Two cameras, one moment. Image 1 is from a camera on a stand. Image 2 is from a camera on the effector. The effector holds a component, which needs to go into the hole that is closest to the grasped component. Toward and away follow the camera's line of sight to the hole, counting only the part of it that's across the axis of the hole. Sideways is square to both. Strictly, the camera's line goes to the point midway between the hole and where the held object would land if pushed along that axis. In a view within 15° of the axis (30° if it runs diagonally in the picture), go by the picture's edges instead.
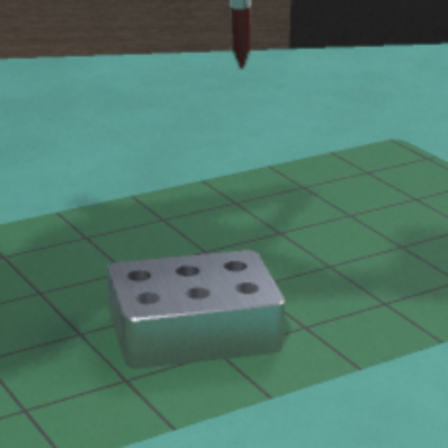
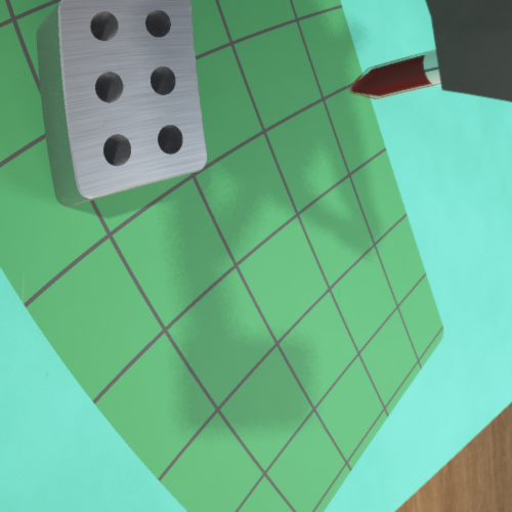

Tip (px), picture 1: (241, 69)
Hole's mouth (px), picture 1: (235, 266)
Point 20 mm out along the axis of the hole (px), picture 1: (235, 224)
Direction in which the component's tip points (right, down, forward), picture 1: [0.02, 0.78, 0.63]
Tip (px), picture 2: (351, 89)
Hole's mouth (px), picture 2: (170, 139)
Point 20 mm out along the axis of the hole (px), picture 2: (200, 128)
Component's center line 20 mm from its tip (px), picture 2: (418, 71)
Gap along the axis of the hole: 86.3 mm
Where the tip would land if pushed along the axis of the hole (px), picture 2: (168, 144)
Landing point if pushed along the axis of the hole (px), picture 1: (239, 267)
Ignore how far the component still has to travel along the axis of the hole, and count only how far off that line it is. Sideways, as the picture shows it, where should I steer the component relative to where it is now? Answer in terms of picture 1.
Further left
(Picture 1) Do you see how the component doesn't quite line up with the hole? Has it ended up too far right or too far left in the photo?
It's ended up too far right.
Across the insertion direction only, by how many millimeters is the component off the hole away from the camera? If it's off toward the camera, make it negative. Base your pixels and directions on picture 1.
-0.8 mm
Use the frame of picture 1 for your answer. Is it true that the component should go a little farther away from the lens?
Yes
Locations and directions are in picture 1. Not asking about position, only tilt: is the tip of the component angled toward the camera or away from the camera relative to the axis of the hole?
Away
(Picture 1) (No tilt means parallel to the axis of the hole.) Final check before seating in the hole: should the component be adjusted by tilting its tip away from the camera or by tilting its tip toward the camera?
It should be adjusted by tilting its tip 2° toward the camera.
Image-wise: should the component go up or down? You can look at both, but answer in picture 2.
Up
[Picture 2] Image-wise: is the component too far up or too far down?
Too far down
